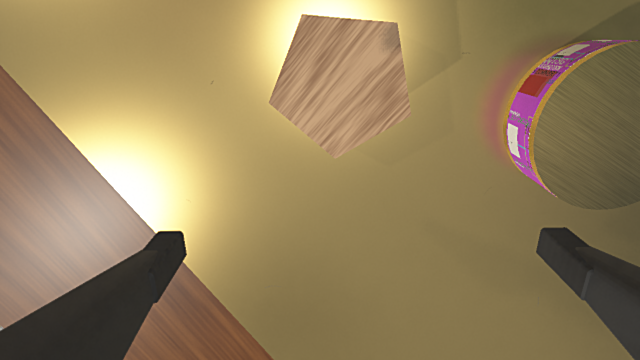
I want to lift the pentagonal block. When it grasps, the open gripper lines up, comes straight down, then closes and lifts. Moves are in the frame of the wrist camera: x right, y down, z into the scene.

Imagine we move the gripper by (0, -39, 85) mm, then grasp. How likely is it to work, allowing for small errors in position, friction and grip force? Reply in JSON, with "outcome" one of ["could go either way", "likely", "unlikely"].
{"outcome": "unlikely"}
